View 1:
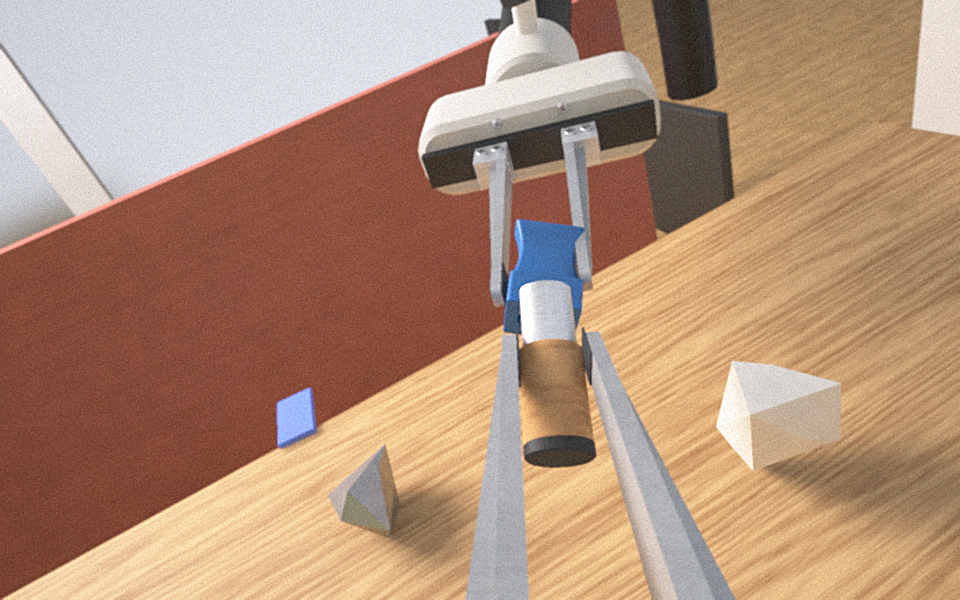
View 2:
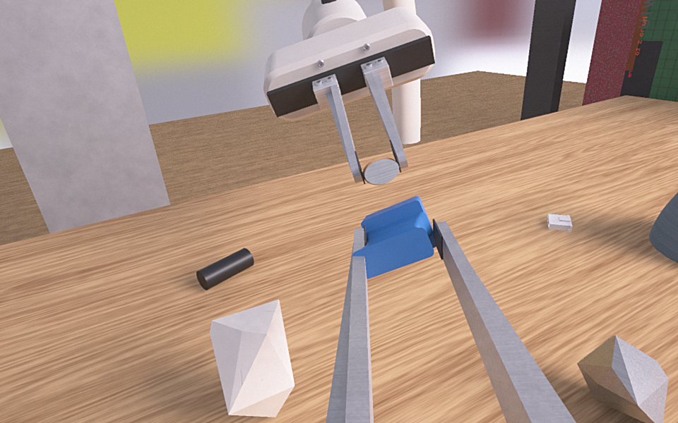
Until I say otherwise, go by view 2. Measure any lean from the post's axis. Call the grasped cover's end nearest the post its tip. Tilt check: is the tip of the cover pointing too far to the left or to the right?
right

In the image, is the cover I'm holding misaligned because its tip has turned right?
Yes

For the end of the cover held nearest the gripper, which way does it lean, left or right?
left

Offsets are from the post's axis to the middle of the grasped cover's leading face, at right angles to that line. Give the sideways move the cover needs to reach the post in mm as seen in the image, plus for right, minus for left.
-8.2 mm

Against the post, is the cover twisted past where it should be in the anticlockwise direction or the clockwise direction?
anticlockwise

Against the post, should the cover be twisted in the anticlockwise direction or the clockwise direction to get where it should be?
clockwise

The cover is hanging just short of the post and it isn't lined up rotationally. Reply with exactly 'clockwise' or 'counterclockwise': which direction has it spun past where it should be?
counterclockwise

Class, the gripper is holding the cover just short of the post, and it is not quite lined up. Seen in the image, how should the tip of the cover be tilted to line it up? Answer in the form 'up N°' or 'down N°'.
down 4°

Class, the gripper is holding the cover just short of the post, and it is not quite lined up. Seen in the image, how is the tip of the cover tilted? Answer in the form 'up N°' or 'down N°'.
up 4°

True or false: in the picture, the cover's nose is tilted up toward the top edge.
True

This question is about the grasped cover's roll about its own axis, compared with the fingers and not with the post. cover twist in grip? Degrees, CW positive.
-18°

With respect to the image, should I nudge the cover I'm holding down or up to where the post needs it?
up

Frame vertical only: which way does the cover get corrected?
Toward the top
